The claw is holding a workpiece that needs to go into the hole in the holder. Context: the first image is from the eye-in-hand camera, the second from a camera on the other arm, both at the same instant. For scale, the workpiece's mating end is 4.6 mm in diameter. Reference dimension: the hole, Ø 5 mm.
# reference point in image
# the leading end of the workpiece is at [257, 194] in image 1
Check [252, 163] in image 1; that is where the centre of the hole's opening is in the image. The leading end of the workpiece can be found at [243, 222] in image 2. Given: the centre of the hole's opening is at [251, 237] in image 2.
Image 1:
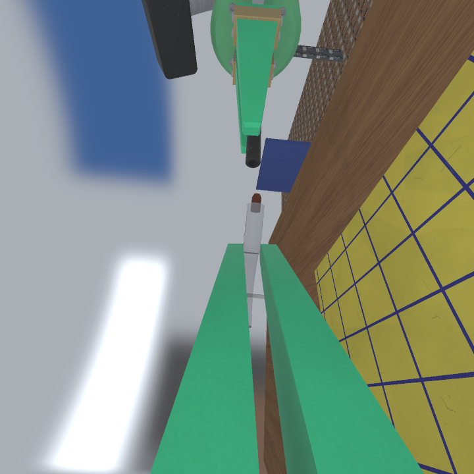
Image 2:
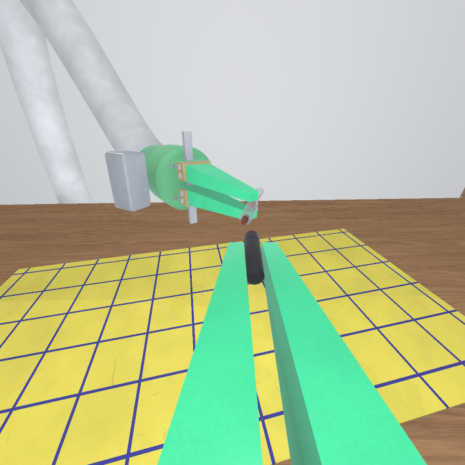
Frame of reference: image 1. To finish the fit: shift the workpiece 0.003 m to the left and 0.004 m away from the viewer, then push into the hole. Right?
Not yet. Tilt the workpiece's rear end 3.8 degrees to the right and 13.6 degrees toward the viewer, pivoting on its leading end. Then make that move, and push it straight in.

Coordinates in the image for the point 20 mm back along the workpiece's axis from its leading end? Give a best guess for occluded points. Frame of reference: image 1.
[252, 235]

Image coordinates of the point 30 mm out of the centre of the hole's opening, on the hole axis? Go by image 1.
[251, 212]

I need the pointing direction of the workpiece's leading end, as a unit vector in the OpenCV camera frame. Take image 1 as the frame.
[0.11, -0.98, 0.17]

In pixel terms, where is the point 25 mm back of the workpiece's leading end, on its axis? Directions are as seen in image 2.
[251, 207]

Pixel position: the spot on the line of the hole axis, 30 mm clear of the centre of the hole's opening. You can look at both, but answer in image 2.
[250, 214]

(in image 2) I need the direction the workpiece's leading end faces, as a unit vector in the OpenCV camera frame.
[-0.27, 0.49, -0.83]

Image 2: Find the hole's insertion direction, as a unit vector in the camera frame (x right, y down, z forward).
[-0.03, 0.46, -0.89]

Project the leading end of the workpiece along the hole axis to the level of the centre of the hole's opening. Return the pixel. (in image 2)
[243, 240]

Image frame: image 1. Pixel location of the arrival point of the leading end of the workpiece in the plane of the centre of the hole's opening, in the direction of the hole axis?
[258, 157]
